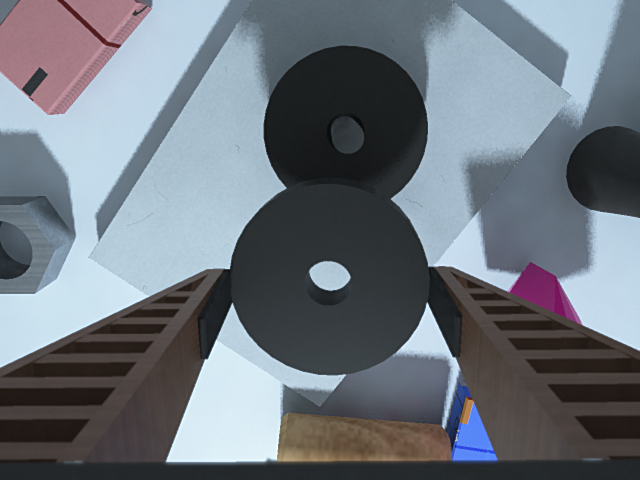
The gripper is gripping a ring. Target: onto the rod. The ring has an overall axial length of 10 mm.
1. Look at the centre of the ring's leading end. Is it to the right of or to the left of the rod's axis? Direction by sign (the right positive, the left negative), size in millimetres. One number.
-3.8

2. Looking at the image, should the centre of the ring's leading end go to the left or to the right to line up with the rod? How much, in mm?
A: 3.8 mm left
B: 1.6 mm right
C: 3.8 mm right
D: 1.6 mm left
C

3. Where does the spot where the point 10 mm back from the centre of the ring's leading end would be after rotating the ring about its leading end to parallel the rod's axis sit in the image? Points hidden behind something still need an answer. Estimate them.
(330, 284)

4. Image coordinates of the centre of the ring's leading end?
(330, 269)

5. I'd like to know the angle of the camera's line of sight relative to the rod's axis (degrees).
4.9

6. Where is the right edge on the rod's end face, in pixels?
(364, 137)

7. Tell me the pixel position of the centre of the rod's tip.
(348, 137)

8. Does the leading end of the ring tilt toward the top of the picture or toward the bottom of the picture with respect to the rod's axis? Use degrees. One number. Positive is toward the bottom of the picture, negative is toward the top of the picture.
1.2

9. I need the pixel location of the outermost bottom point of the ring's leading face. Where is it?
(330, 355)

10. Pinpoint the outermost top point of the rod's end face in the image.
(348, 121)

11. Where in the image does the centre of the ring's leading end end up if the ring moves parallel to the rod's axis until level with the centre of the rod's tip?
(330, 260)

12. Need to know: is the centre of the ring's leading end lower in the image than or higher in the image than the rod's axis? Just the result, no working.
Lower

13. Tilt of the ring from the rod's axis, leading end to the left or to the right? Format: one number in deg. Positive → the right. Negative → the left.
3.2

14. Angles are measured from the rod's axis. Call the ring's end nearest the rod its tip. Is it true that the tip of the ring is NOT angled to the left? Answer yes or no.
yes

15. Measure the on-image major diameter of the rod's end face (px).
33

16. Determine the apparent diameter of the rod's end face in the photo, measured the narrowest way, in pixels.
32

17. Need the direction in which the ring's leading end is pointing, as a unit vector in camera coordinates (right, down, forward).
[0.07, -0.23, 0.97]

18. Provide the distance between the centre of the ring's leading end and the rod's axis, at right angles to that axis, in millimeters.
29.1
